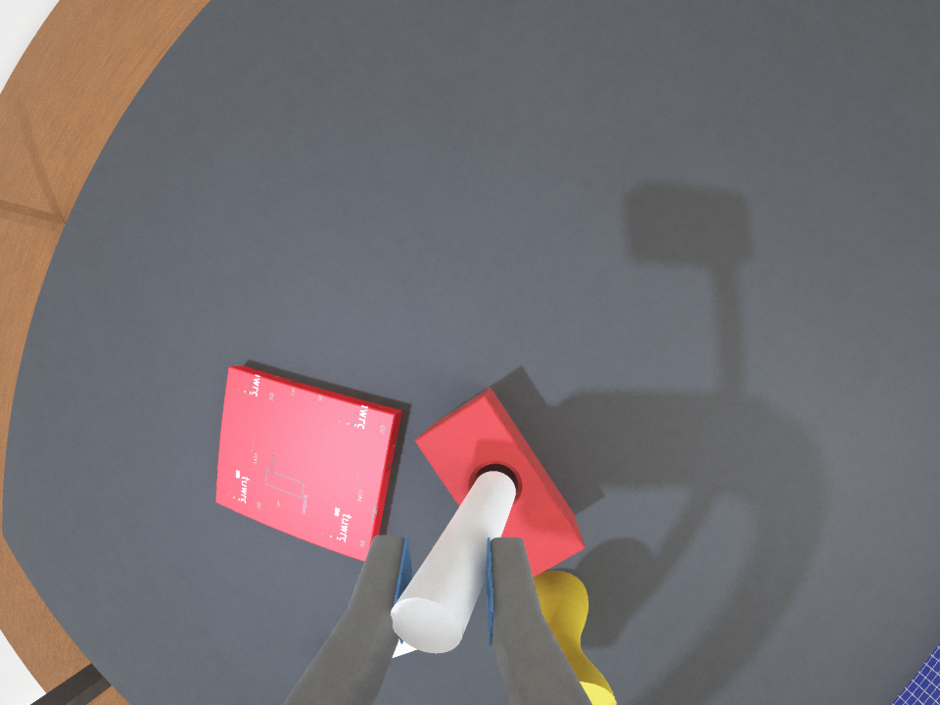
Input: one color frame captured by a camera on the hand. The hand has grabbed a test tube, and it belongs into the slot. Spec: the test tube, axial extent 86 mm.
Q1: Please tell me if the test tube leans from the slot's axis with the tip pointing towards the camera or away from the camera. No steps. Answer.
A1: towards
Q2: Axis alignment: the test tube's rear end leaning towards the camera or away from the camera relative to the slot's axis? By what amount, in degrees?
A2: away, 5 degrees
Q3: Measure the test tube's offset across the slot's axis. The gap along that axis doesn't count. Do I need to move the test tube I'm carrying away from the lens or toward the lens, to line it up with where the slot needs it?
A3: I need to move it toward the lens.
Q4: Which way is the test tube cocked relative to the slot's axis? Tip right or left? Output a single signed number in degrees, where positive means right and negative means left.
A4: 7
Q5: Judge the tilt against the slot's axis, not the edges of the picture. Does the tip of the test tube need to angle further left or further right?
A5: Further left
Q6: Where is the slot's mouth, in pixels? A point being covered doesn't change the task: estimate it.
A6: (495, 486)
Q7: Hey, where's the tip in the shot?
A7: (495, 490)
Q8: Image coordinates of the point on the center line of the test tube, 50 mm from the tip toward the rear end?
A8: (464, 551)
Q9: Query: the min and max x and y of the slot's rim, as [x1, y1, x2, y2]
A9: [472, 464, 518, 507]
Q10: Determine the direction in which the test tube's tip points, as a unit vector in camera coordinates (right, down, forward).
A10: [0.23, -0.07, 0.97]
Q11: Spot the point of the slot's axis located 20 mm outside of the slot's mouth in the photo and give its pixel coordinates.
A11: (492, 503)
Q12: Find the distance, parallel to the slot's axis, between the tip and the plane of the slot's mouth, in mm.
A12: 1.3 mm
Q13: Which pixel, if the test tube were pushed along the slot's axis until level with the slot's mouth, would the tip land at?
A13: (495, 489)
